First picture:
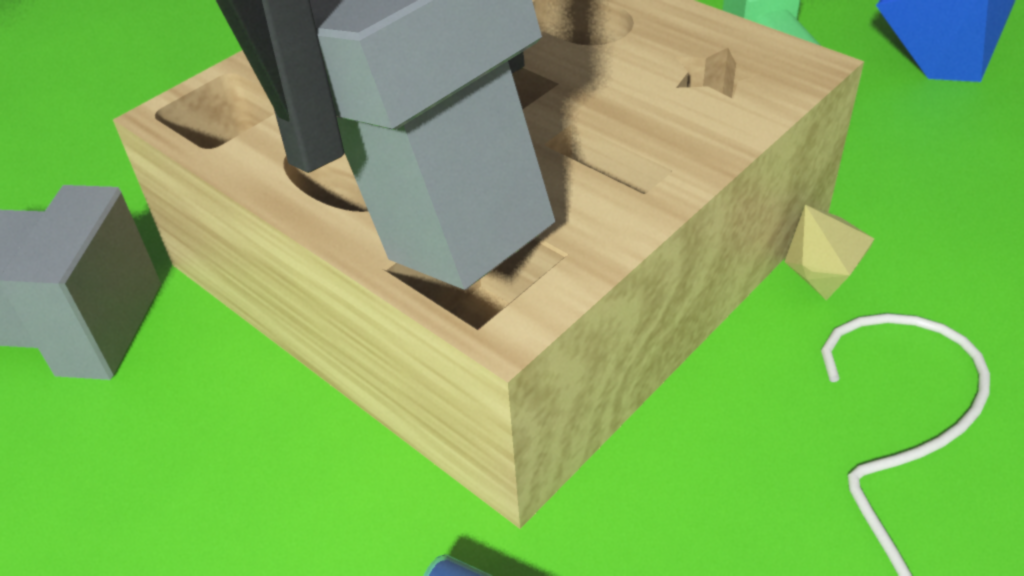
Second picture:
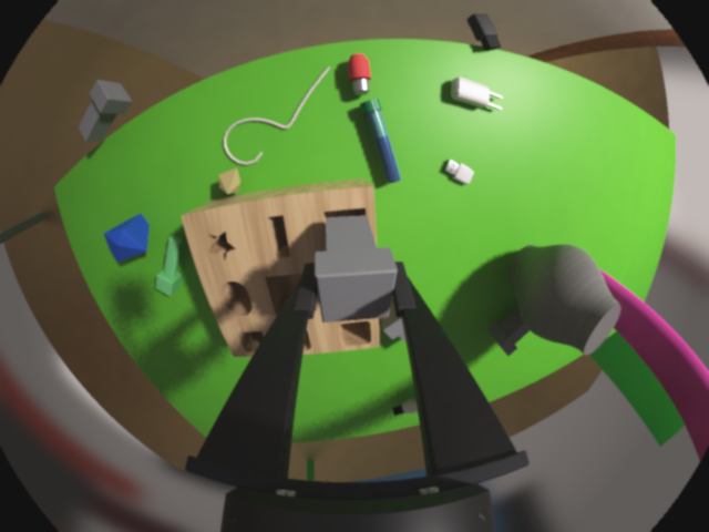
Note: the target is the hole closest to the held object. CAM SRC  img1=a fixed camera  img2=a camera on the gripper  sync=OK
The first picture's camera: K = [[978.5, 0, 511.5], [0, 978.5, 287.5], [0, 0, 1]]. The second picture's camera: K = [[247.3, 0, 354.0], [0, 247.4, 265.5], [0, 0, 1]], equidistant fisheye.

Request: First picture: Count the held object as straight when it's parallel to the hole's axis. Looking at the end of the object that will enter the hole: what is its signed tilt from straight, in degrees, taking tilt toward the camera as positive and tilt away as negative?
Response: 12.9°

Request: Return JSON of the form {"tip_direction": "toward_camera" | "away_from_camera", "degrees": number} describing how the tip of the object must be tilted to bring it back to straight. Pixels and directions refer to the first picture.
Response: {"tip_direction": "away_from_camera", "degrees": 12.9}

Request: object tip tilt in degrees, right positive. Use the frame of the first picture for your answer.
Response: 11.6

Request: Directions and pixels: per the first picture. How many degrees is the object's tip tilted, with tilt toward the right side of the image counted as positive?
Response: 11.6°

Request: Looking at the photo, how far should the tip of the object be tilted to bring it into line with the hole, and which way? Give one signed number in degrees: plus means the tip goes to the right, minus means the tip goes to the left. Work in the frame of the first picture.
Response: -11.6°

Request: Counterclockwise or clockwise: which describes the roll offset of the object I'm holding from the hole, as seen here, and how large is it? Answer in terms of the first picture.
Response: Clockwise, 3.1°.

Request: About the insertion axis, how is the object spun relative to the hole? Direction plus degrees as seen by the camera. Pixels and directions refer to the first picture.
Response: CW 3.1°

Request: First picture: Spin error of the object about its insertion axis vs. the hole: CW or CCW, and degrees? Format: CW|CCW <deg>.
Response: CW 3.1
